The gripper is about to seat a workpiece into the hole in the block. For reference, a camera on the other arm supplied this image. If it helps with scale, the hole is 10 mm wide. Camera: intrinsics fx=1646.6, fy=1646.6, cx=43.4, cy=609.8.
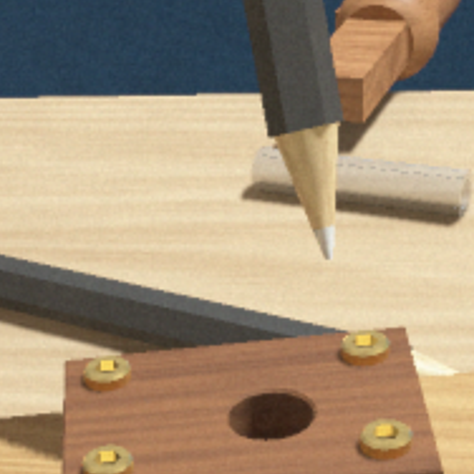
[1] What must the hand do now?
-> Tilt the workpiece's rear end 8.2° right and 25.8° closer to the camera, pivoting on its lower end. Shift the workpiece 7.6 mm left and 22.5 mm closer to the camera. Then guide it straight in.
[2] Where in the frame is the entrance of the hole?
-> (270, 413)
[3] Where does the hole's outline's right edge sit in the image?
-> (313, 411)
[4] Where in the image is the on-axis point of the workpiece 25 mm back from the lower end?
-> (291, 51)
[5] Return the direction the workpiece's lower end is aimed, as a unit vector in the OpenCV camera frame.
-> [0.22, 0.95, 0.23]
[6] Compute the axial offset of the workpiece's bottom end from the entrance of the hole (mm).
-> 7.0 mm
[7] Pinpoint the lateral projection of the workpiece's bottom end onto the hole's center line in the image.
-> (267, 362)
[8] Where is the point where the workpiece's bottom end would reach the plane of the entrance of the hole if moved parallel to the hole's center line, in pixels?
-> (330, 308)
